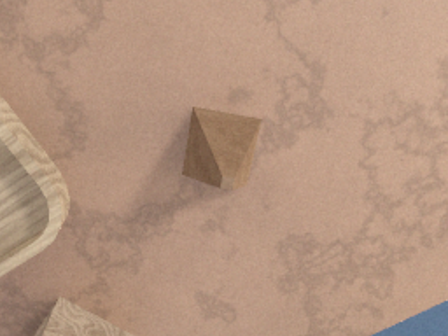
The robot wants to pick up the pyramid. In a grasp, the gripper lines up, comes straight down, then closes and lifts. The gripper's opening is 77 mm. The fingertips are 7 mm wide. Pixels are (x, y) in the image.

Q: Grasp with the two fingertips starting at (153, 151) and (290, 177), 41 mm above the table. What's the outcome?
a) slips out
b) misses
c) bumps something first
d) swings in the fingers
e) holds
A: e
